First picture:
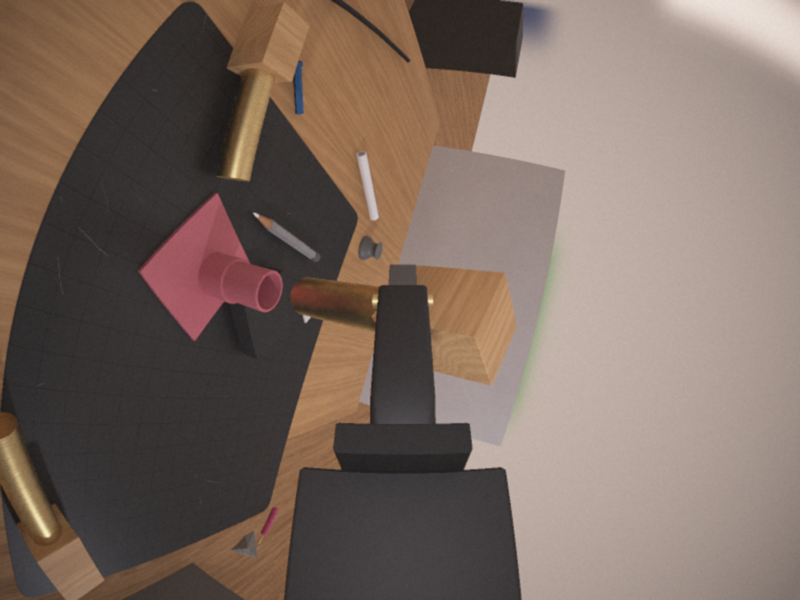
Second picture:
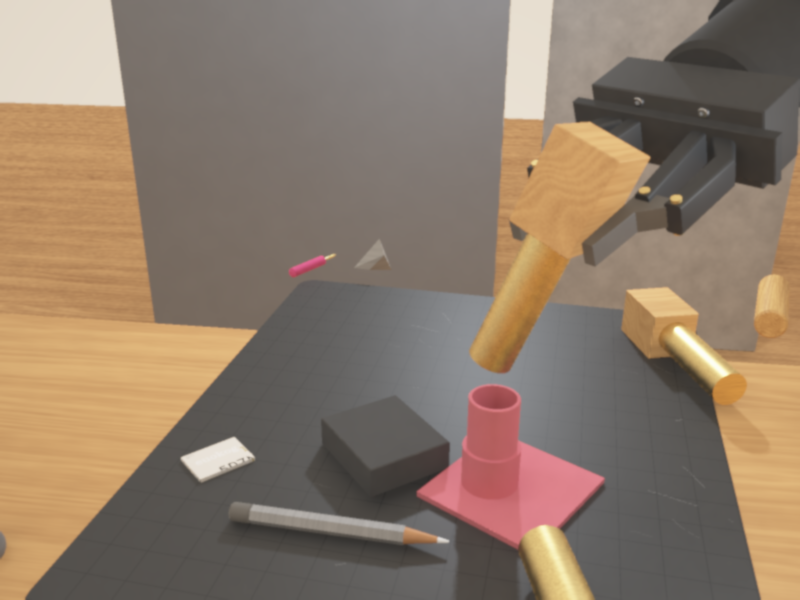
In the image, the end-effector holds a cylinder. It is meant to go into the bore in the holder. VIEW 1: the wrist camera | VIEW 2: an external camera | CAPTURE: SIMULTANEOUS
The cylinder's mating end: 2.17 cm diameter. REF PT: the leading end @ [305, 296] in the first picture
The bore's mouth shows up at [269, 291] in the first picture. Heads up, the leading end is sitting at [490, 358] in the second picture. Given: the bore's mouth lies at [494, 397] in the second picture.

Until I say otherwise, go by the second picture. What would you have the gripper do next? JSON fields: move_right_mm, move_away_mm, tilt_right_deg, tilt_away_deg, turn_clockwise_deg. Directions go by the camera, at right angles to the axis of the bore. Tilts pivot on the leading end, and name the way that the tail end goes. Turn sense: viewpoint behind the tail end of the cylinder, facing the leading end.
{"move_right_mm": 3.3, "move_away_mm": 3.6, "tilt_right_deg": -21, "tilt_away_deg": 4, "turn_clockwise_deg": 0}
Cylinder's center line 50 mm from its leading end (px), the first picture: [370, 308]
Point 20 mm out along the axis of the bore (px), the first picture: [296, 300]
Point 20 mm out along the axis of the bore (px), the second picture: [497, 361]
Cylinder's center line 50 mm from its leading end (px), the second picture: [535, 272]
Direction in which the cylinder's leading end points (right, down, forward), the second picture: [-0.35, 0.80, 0.48]
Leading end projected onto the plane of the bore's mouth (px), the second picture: [487, 400]
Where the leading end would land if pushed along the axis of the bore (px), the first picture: [274, 286]
